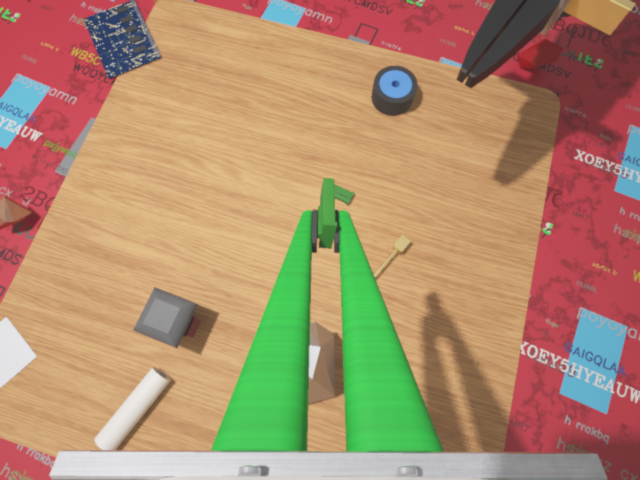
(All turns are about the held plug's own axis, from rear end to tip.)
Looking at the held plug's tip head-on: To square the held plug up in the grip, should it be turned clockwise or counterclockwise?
clockwise
